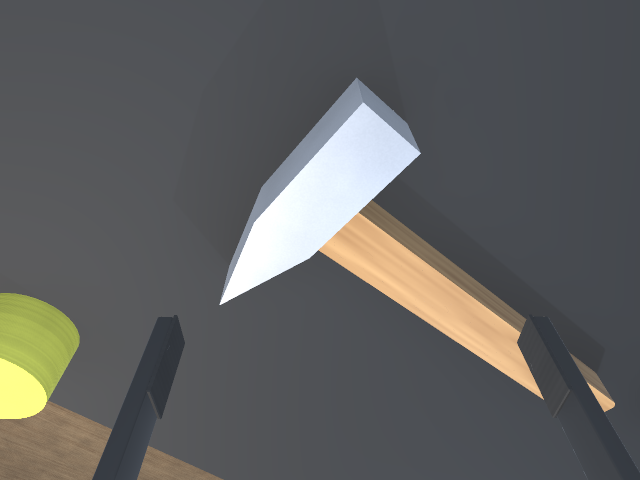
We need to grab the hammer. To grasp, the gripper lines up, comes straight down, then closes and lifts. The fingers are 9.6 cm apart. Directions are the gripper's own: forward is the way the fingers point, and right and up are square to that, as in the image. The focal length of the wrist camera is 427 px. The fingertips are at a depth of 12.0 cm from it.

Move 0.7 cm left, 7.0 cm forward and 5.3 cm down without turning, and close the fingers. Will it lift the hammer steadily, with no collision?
No

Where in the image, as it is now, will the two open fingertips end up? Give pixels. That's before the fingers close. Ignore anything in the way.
(225, 294) and (421, 293)
